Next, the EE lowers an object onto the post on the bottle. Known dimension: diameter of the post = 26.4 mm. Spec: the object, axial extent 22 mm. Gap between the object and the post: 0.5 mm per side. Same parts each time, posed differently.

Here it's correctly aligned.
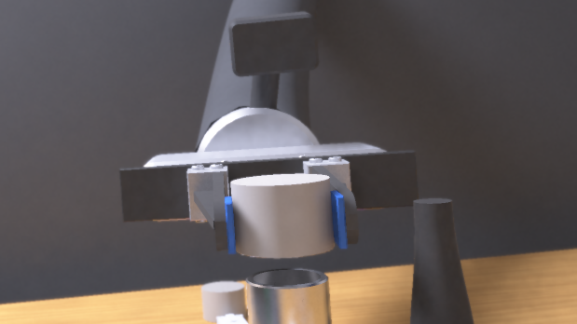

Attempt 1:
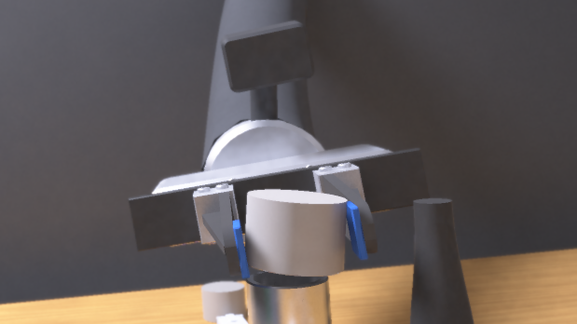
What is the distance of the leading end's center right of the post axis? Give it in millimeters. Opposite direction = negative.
+2.4

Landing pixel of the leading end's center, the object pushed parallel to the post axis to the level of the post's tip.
(294,276)

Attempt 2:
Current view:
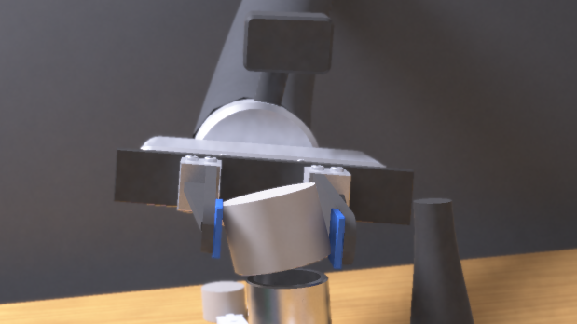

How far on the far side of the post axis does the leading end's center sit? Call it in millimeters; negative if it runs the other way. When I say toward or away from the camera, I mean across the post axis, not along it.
-2.1

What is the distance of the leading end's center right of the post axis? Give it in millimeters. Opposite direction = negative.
-0.7

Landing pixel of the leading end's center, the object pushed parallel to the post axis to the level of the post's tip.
(284,278)

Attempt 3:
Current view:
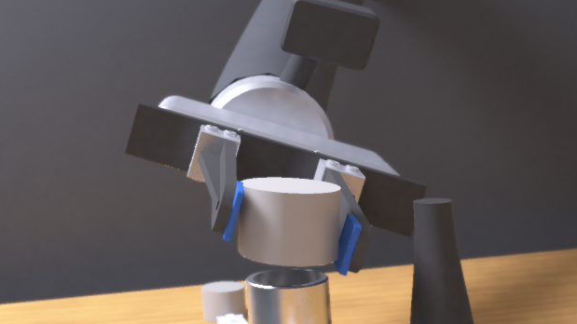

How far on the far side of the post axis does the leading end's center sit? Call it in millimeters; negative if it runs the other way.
-2.4

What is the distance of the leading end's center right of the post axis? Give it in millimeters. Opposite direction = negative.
+0.9

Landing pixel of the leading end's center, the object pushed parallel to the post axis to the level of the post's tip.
(289,278)

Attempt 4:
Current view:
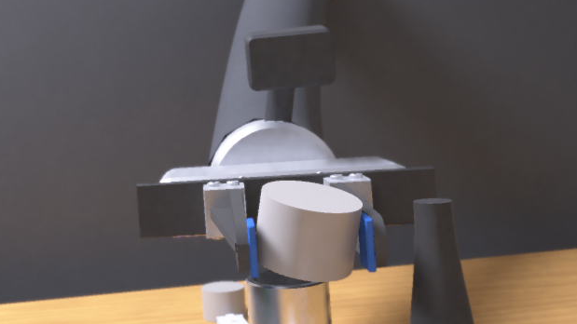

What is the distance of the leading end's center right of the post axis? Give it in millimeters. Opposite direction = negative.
+5.2

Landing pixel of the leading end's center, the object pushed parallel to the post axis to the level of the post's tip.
(303,276)

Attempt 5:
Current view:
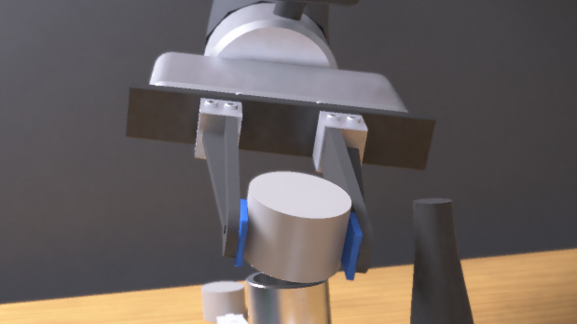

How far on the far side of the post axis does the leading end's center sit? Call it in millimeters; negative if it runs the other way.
-1.4

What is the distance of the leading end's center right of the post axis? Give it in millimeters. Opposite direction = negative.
+1.5

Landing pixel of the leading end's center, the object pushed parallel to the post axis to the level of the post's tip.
(291,278)

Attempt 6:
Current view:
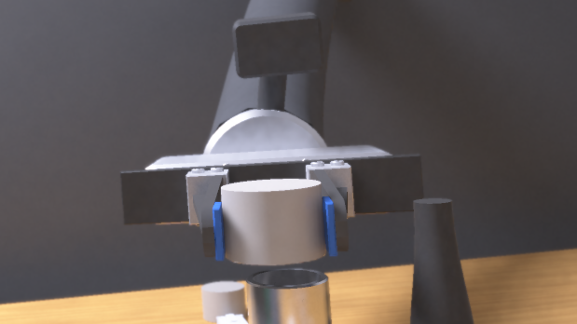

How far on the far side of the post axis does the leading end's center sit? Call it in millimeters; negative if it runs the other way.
-4.7

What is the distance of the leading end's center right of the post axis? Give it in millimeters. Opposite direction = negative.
-3.1

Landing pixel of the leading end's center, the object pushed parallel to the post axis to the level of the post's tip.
(277,281)
